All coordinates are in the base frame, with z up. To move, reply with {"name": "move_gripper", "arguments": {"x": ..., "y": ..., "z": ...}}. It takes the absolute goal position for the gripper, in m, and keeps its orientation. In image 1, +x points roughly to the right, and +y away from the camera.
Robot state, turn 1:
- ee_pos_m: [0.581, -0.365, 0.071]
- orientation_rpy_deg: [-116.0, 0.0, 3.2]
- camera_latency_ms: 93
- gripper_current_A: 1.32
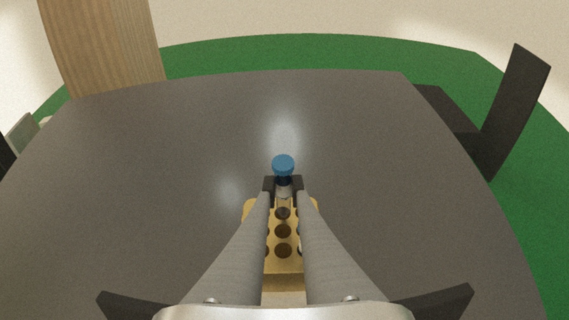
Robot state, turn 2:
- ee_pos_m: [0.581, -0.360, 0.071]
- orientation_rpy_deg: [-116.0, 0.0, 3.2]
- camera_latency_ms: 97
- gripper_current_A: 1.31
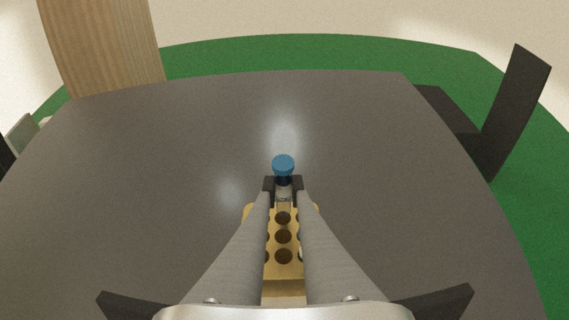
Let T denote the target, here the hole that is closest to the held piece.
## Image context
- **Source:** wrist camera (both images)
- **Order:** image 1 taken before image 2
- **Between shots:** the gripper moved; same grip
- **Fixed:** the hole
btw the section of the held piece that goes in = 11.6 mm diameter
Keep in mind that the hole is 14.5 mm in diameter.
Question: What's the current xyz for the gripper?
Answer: [0.581, -0.360, 0.071]
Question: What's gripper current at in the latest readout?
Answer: 1.31 A
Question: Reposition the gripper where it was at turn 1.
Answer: {"name": "move_gripper", "arguments": {"x": 0.581, "y": -0.365, "z": 0.071}}
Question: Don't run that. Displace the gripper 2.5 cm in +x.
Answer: {"name": "move_gripper", "arguments": {"x": 0.606, "y": -0.360, "z": 0.071}}
